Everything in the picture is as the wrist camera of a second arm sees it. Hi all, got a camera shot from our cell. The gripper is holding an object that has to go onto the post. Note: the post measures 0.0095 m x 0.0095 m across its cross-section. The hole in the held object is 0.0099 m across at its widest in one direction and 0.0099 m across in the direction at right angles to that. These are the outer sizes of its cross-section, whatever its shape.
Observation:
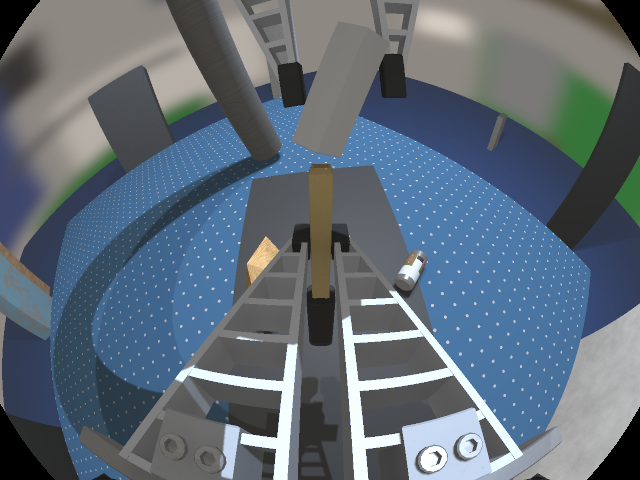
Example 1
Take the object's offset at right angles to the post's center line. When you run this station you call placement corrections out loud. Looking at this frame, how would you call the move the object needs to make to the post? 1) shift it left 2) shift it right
2

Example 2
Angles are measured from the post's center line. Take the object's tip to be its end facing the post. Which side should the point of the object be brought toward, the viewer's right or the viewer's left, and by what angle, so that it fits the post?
The viewer's right, 20°

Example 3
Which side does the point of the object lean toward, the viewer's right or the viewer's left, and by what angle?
The viewer's left, 20°

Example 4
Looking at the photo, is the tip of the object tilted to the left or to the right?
To the left.
